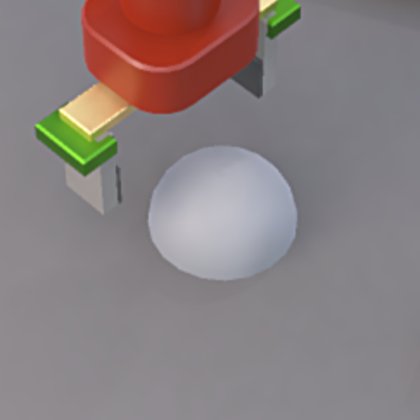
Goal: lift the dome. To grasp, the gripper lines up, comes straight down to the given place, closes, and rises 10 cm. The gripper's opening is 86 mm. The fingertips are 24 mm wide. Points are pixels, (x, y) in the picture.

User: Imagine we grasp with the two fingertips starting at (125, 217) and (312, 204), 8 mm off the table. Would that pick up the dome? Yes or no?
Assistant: Yes
